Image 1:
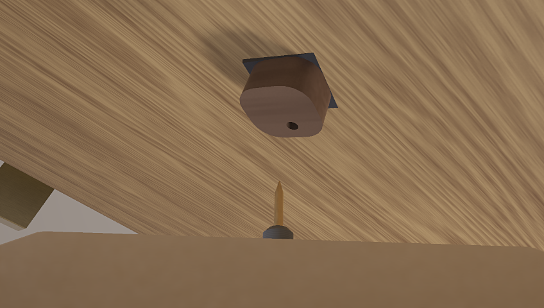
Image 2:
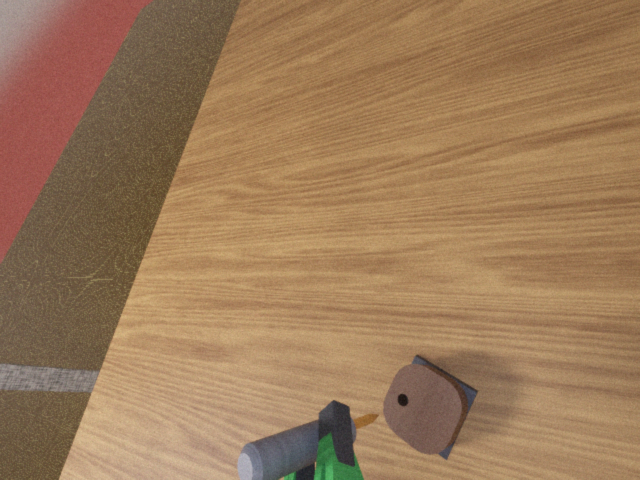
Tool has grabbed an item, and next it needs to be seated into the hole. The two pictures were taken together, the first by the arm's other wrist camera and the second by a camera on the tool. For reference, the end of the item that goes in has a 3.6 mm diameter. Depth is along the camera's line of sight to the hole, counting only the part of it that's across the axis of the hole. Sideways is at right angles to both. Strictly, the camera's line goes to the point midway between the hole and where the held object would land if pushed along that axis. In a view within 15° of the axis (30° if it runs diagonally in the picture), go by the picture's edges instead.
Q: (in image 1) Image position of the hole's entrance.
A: [292, 125]
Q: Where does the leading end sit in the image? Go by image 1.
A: [279, 181]
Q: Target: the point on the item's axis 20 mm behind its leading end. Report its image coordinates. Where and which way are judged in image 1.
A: [278, 228]
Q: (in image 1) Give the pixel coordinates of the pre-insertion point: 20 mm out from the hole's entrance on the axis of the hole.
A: [279, 162]
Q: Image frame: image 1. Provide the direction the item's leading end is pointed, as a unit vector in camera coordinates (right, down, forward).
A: [0.03, -0.85, 0.53]
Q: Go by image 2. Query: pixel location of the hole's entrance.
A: [402, 400]
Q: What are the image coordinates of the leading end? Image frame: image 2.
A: [378, 415]
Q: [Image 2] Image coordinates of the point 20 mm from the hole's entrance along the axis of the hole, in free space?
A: [388, 402]
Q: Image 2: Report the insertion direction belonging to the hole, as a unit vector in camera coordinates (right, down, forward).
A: [0.52, 0.34, 0.78]
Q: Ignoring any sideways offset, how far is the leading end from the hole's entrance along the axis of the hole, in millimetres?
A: 30.4 mm
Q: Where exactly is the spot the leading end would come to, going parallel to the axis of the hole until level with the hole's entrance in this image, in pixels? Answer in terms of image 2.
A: [402, 409]
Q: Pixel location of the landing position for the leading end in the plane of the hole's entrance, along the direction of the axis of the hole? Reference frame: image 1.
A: [298, 123]
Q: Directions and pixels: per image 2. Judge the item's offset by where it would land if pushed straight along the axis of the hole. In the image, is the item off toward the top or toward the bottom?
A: Bottom
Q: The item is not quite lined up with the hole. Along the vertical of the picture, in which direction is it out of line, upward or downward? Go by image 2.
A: Downward
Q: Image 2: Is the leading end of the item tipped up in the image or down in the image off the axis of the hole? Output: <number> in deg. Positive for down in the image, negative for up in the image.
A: -5
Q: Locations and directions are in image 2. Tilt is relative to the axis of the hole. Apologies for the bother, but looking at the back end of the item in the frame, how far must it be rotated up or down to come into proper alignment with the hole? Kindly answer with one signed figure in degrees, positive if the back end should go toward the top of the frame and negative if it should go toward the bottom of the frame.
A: +5°
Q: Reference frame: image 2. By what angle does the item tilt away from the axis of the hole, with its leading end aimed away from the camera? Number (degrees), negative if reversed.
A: -14
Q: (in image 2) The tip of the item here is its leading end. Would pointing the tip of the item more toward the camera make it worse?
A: Yes
